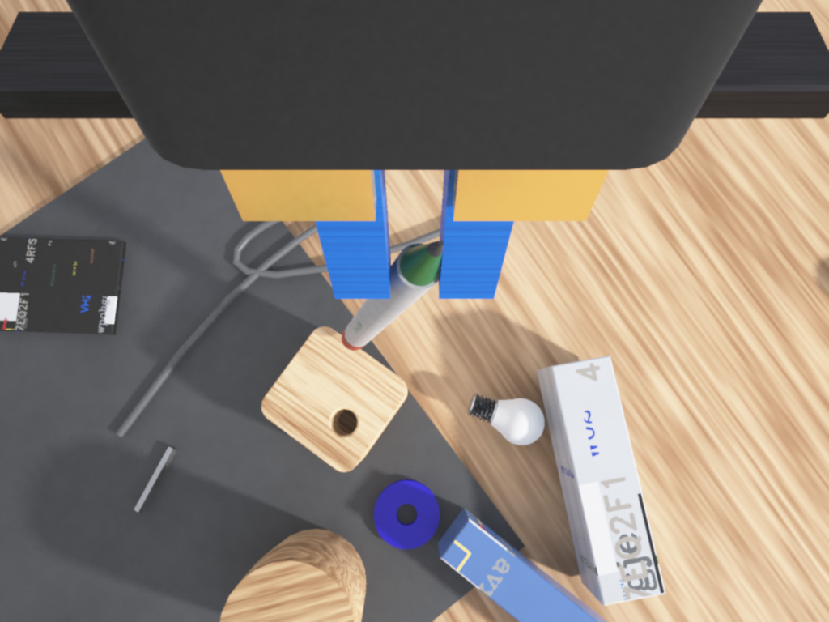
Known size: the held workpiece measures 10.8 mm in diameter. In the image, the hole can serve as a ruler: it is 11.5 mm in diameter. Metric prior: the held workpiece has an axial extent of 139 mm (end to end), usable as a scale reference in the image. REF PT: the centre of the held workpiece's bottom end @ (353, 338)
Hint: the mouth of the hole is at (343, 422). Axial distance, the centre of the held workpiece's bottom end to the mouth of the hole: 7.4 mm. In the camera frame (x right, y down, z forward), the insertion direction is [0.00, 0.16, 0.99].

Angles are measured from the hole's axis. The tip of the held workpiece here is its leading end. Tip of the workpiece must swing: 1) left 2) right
2
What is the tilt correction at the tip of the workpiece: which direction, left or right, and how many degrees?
Right, 13°
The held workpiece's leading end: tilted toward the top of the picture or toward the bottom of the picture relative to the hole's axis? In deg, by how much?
1° down
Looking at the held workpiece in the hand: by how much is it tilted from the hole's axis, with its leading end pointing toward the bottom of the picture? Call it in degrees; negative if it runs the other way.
1
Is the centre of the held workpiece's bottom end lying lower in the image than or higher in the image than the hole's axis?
Higher
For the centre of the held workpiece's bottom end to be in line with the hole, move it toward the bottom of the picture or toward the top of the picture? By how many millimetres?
35.7 mm down
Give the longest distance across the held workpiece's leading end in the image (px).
20
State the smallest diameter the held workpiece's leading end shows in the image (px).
20
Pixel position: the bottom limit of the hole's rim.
(343, 436)
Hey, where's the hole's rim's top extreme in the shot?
(344, 409)
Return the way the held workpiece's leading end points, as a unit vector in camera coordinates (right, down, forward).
[-0.22, 0.18, 0.96]
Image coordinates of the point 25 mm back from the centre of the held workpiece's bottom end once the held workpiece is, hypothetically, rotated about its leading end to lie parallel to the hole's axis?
(346, 330)
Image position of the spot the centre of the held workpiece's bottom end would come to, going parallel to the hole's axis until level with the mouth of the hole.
(355, 340)
